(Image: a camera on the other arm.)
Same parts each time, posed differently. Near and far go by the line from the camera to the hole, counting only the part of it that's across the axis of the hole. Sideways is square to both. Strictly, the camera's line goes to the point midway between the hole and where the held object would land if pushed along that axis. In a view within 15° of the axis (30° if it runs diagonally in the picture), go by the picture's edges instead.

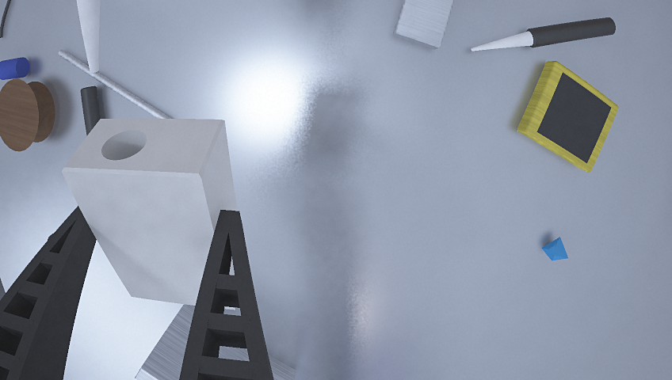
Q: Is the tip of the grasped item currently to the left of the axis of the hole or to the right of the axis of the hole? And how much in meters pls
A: 0.0017 m left
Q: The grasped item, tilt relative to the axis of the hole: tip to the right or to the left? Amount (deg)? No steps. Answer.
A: 7.4° left
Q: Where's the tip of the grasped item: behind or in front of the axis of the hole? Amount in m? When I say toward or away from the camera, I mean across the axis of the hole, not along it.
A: 0.0067 m behind
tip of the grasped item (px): (94, 70)
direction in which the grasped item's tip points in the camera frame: [-0.20, 0.72, 0.66]
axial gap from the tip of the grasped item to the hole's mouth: 0.0166 m

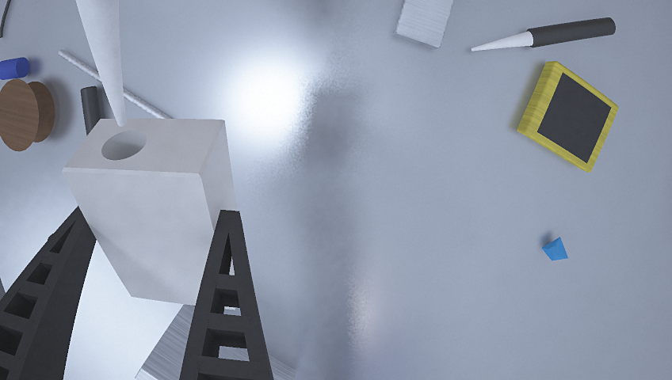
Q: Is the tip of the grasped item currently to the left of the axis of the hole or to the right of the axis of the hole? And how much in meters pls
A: 0.0010 m right
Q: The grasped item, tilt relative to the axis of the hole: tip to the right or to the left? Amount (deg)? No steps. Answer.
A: 1.6° left
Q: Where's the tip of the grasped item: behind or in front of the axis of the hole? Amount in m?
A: 0.0024 m behind
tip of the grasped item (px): (122, 123)
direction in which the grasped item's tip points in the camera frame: [-0.22, 0.57, 0.79]
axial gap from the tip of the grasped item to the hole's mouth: 0.0040 m

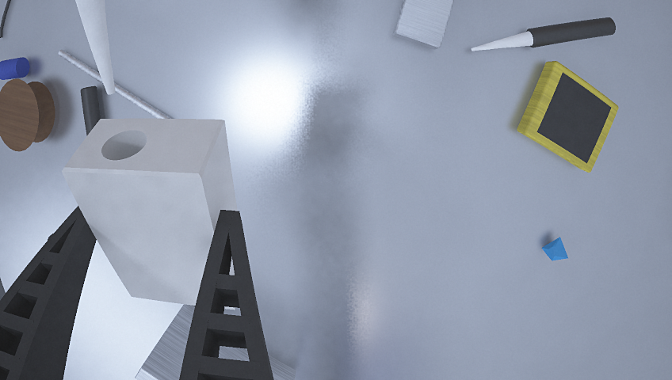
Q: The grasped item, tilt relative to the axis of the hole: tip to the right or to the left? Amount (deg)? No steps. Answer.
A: 0.1° left
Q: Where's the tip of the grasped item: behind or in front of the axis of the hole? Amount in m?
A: 0.0099 m behind
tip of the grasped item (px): (111, 92)
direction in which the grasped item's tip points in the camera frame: [-0.06, 0.72, 0.69]
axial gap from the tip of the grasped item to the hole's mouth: 0.0087 m

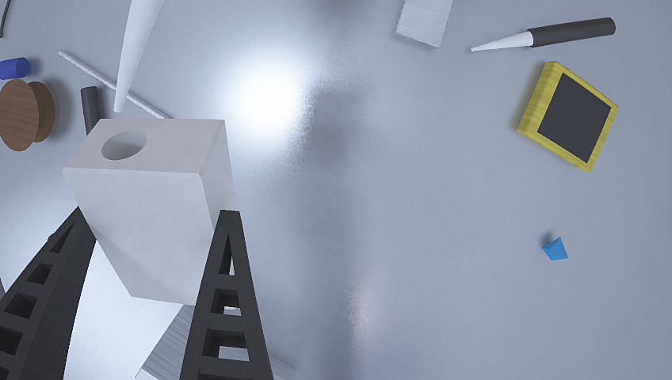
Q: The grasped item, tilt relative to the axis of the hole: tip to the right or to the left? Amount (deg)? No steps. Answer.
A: 26.4° left
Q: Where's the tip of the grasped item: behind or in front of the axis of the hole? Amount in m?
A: 0.0054 m behind
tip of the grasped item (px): (117, 110)
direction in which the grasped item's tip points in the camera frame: [-0.40, 0.82, 0.40]
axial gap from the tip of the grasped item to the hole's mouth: 0.0058 m

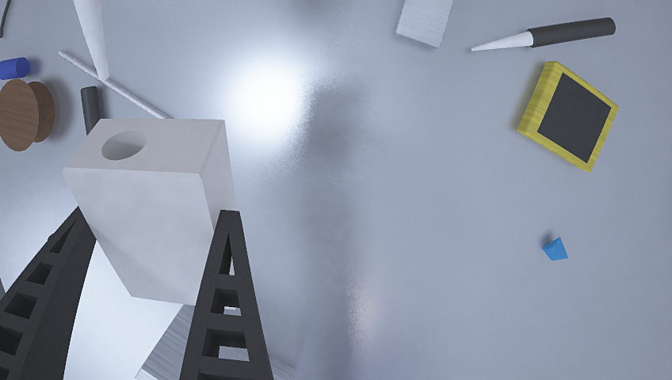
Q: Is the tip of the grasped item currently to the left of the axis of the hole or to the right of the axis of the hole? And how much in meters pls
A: 0.0000 m
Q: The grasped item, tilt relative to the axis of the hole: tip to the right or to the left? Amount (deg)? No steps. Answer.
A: 0.0°
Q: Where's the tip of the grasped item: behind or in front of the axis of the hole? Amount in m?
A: 0.0000 m
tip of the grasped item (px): (104, 78)
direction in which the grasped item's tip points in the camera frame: [-0.06, 0.72, 0.69]
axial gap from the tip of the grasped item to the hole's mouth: 0.0168 m

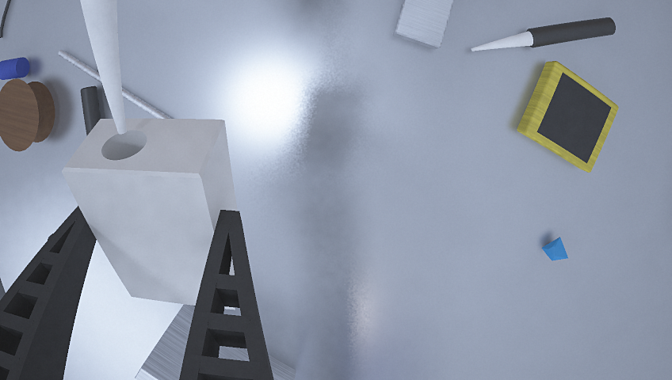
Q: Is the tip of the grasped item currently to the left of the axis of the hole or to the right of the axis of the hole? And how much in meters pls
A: 0.0006 m right
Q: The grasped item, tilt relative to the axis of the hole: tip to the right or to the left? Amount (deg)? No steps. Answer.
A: 3.4° left
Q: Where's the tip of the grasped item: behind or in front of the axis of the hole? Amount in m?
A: 0.0017 m behind
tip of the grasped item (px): (122, 131)
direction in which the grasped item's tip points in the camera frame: [-0.04, 0.81, 0.59]
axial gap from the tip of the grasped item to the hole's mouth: 0.0022 m

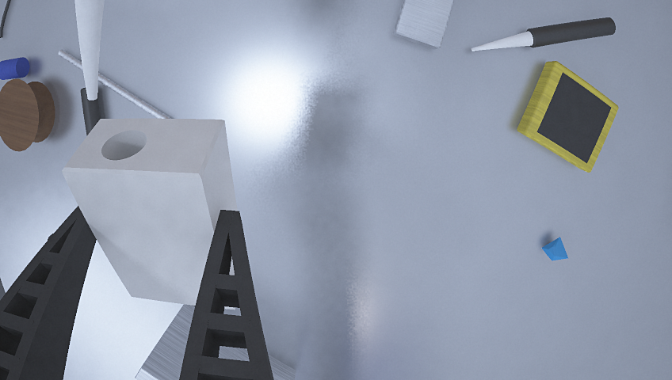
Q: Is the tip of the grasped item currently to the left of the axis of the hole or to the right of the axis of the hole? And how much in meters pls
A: 0.0035 m left
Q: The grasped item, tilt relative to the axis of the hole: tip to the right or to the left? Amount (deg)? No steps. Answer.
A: 11.6° left
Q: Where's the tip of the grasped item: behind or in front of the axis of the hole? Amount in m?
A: 0.0025 m in front
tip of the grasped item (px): (92, 98)
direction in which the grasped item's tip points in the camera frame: [-0.22, 0.79, 0.58]
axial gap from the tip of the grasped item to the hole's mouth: 0.0146 m

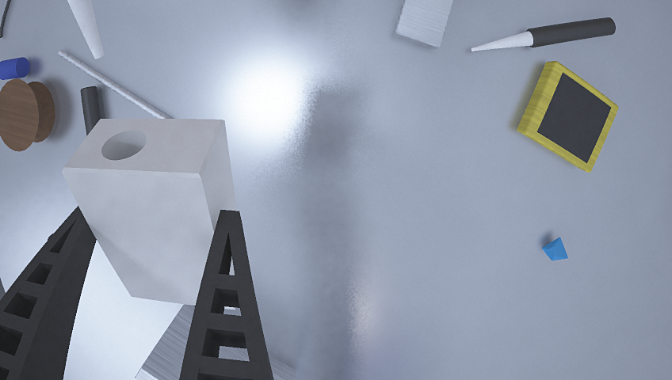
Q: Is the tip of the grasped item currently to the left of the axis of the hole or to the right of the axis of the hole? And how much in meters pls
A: 0.0001 m right
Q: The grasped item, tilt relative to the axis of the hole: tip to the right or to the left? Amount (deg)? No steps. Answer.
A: 6.8° right
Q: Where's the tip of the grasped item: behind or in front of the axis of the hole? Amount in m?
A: 0.0001 m behind
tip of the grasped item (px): (99, 56)
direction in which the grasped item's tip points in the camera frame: [0.07, 0.71, 0.70]
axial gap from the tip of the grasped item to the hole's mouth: 0.0216 m
